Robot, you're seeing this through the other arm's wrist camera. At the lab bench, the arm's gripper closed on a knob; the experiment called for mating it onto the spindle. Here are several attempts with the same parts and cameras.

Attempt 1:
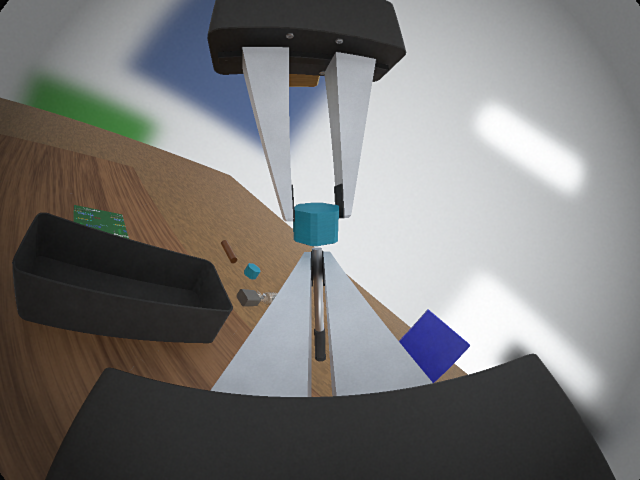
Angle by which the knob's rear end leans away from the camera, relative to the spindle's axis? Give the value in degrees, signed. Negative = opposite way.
-9

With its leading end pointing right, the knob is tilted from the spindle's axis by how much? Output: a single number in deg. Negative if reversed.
-2
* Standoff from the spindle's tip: 7.0 mm

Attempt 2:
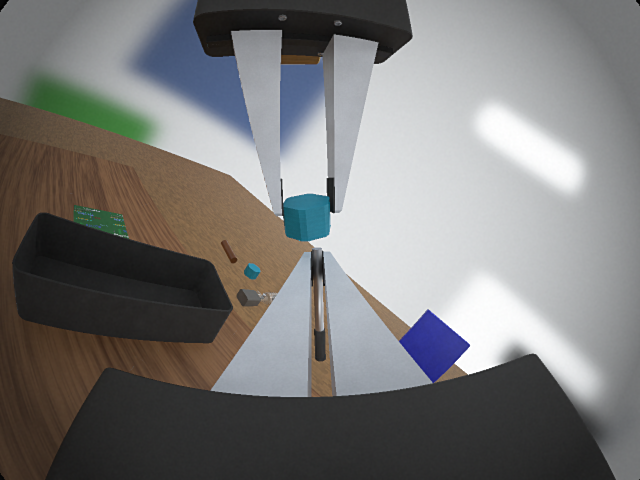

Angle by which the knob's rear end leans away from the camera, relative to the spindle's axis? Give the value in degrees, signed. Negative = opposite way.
-16

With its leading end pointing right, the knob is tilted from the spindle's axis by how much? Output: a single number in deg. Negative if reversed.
2
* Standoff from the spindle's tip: 12.0 mm
